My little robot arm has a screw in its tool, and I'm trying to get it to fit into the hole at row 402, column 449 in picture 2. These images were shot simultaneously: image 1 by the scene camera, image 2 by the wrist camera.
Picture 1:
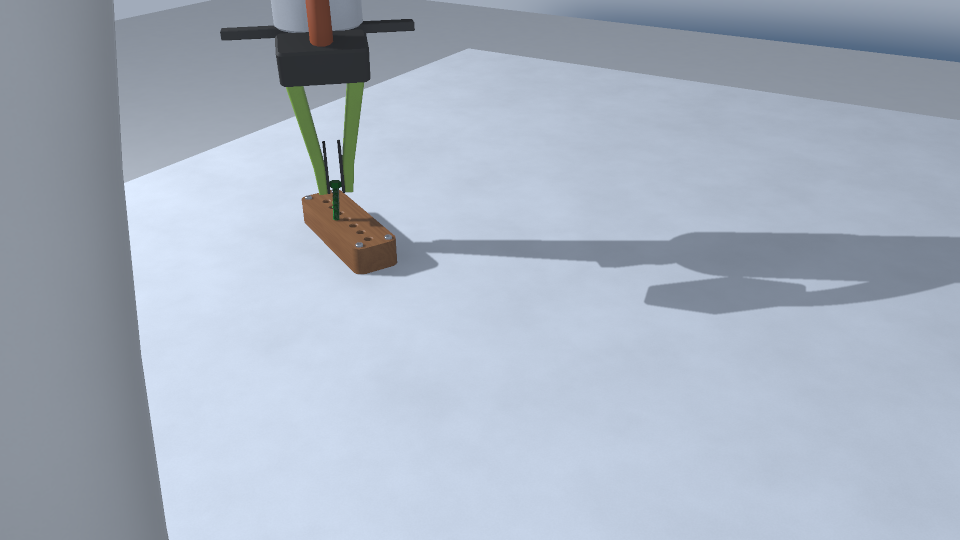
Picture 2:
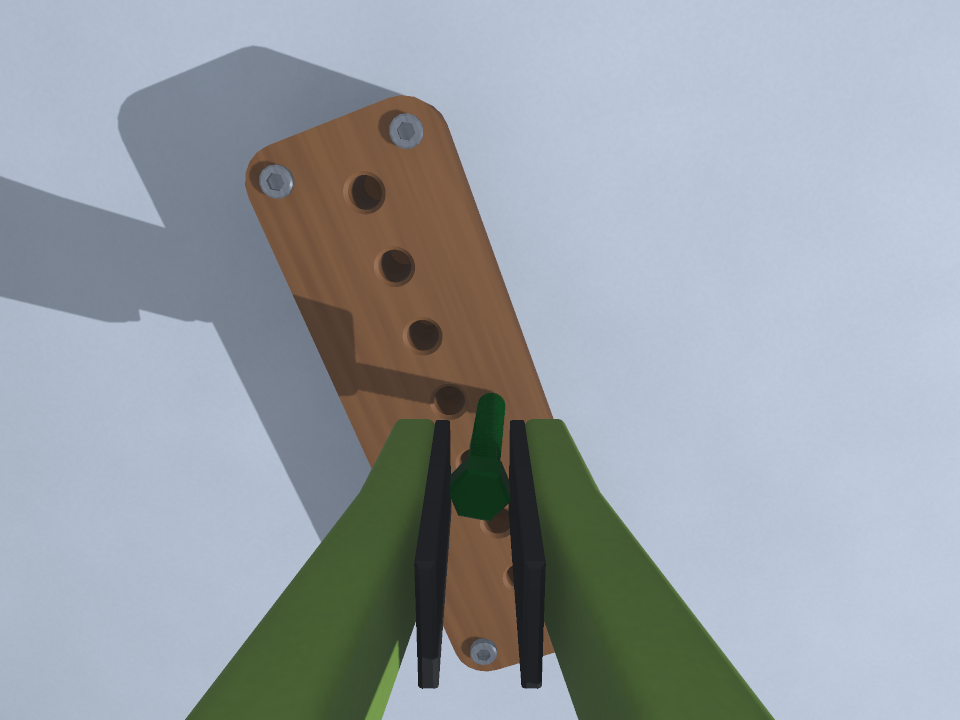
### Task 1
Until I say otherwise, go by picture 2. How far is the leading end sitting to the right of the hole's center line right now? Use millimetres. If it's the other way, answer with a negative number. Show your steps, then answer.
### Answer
Leading end at [491, 404], hole at [449, 402]
Gap along the axis ≈ 0.4 mm
Pushed straight in, it lands at [491, 404]
Its miss has a component of 42.5 px to the right
Scale that way ≈ 5.74 px/mm
Offset = 42.5 / 5.74 = 7.4 mm
Answer: 7.4
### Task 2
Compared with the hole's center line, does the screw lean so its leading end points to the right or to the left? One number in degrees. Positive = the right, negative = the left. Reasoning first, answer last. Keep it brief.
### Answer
Leading end at [491, 404]
20 mm back along its center line: [483, 463]
If it were straight, that would be at [493, 454]
The difference has a component of 10.0 px to the left
At about 6.77 px/mm, that's 10.0 / 6.77 = 1.5 mm
Its rear end leans asin(1.5 / 20) = 4° that way, so its leading end points to the right
Answer: 4
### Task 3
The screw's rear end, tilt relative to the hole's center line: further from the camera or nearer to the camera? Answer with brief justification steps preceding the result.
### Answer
If it were straight, the screw would be seen about 21° from end-on
It's seen about 26° from end-on
Its rear end leans 26 - 21 = 5° further from the camera, so its leading end points nearer to the camera
Answer: Further
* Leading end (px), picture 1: [336, 219]
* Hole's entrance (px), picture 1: [346, 219]
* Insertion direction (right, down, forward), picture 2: [0.00, -0.30, 0.95]
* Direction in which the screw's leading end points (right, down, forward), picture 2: [0.08, -0.37, 0.92]
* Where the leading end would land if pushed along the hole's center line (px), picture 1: [336, 219]
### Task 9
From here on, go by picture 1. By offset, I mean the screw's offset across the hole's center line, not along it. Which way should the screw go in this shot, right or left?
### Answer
It should go right.
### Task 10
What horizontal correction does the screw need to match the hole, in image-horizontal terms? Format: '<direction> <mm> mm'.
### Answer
right 7.4 mm
